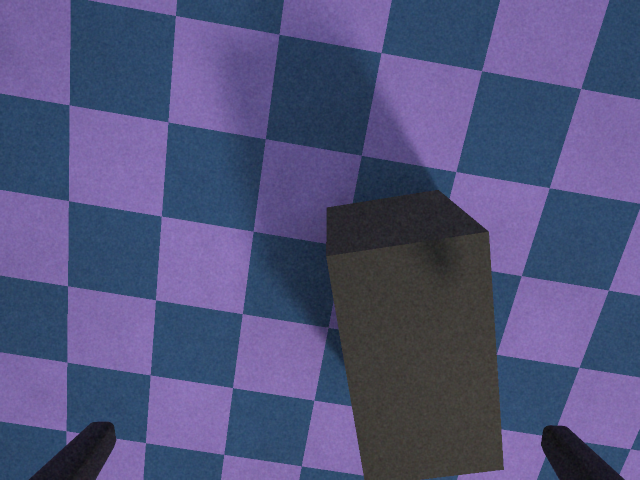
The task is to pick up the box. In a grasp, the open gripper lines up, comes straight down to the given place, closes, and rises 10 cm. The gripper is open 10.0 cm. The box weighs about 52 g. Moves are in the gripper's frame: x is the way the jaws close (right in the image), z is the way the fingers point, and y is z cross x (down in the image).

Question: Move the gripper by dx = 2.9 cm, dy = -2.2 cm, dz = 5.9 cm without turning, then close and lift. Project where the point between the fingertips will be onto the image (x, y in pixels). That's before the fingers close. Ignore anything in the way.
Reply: (412, 260)

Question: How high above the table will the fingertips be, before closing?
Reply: 3.0 cm

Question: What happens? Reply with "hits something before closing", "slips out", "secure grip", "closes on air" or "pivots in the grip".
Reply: secure grip

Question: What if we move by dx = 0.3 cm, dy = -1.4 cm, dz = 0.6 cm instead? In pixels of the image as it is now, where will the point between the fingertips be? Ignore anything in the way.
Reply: (340, 367)

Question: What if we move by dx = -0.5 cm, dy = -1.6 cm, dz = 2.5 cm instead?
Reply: (309, 323)

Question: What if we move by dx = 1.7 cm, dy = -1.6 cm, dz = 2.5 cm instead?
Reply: (389, 322)
